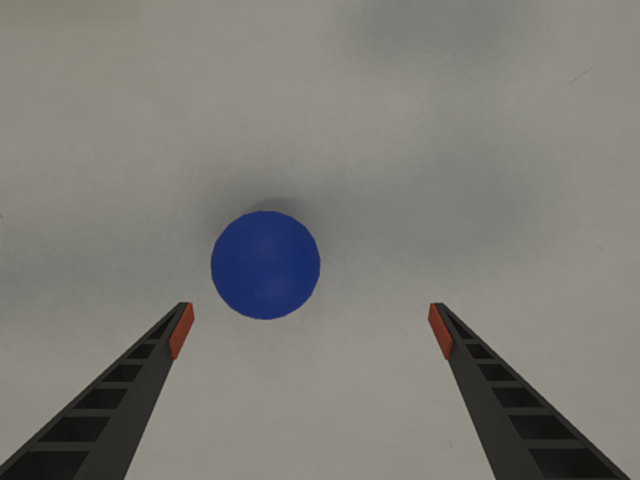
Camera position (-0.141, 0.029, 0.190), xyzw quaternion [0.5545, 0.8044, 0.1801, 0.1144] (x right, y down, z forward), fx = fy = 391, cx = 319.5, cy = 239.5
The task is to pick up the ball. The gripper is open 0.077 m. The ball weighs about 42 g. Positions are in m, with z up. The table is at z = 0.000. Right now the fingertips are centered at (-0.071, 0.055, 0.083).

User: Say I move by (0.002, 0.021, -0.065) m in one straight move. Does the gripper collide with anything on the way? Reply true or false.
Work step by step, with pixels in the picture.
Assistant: Path of the gripper's tip: (311, 310) to (351, 248)
Height above the table: 0.083 m to 0.017 m
After 0.036 m, a finger hits the ball at (242, 278).
Answer: true
